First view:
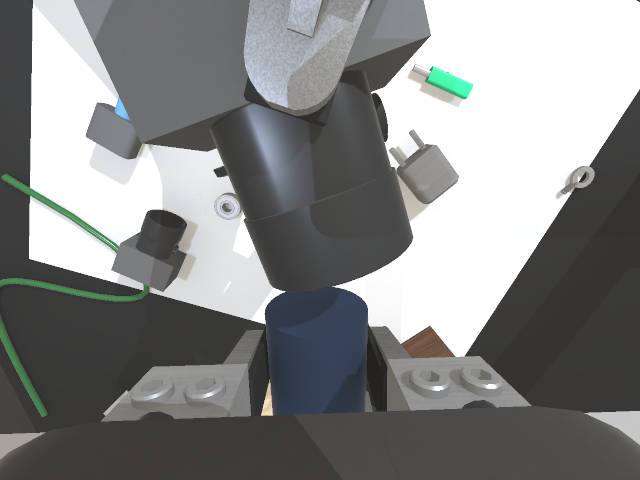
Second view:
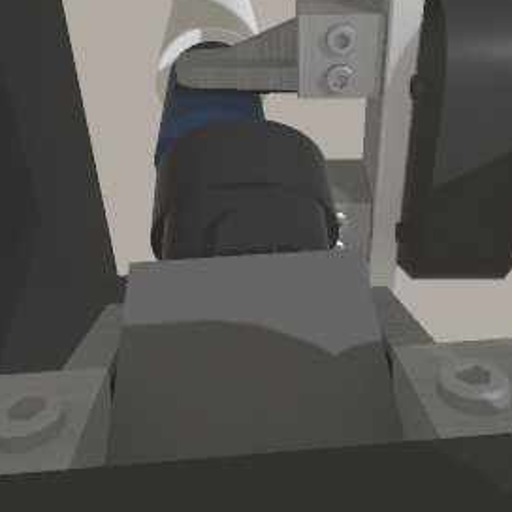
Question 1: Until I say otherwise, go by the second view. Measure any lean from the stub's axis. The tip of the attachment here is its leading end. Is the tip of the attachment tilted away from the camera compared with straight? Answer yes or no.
no
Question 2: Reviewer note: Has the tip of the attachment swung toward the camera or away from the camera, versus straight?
The tip has swung 18° toward the camera.
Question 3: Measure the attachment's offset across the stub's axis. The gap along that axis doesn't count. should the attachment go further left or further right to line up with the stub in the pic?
further left
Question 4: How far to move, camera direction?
5.0 mm away from the camera.
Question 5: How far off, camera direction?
5.0 mm too close to the camera.
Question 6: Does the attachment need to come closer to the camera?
No.
